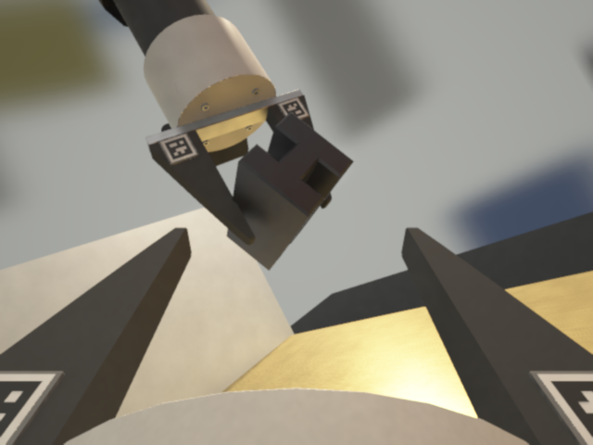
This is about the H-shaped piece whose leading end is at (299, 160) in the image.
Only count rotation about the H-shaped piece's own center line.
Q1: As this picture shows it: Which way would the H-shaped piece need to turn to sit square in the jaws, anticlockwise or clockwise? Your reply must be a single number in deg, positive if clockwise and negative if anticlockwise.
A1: 22
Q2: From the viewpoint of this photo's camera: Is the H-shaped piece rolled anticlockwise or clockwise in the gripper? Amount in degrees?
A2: Anticlockwise, 22 deg
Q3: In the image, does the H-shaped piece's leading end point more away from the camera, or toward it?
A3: Toward
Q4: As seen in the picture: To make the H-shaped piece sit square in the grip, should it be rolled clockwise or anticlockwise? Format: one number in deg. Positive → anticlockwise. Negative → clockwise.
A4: -22
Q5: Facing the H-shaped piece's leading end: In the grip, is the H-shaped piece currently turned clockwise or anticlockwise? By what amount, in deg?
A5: Anticlockwise, 22 deg
